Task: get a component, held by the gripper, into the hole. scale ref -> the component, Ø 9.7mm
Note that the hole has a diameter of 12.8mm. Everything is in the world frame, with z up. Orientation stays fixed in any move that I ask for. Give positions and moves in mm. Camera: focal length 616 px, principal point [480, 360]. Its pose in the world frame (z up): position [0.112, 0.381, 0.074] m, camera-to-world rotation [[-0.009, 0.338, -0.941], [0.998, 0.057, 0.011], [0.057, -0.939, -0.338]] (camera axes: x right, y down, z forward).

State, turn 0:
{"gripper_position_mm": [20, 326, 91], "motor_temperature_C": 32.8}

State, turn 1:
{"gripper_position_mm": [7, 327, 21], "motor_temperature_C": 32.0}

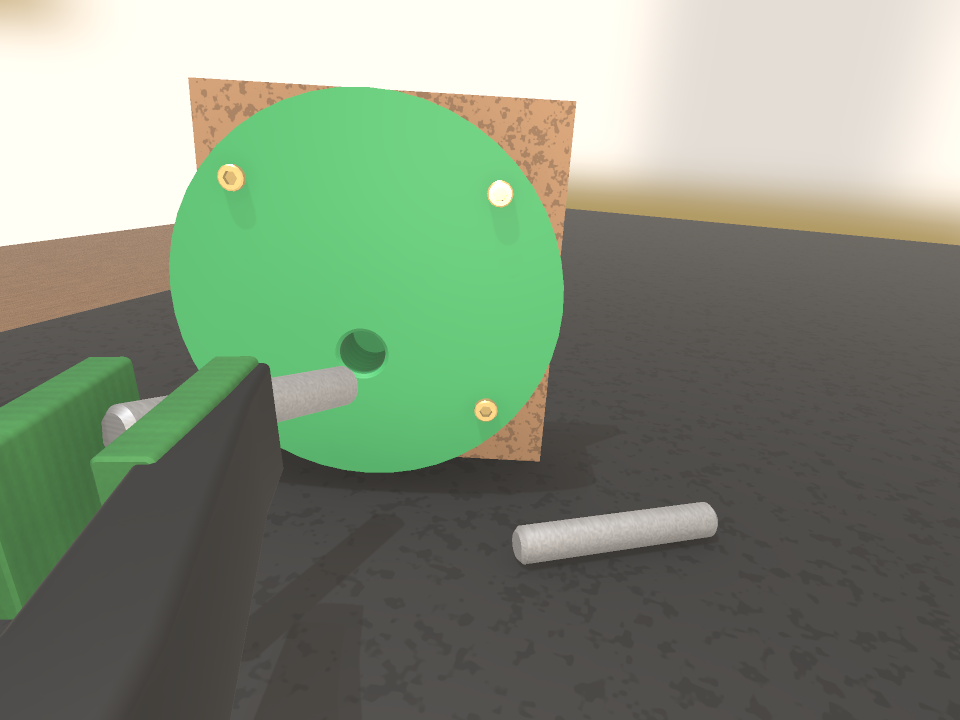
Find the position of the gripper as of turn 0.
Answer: [20, 326, 91]

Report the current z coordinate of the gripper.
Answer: 21

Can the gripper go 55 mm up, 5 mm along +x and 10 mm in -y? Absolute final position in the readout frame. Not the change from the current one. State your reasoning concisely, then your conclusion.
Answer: Now at [7, 327, 21]
Move by [5, -10, 55]
x: 7 + 5 = 12
y: 327 - 10 = 317
z: 21 + 55 = 76
=> [12, 317, 76]
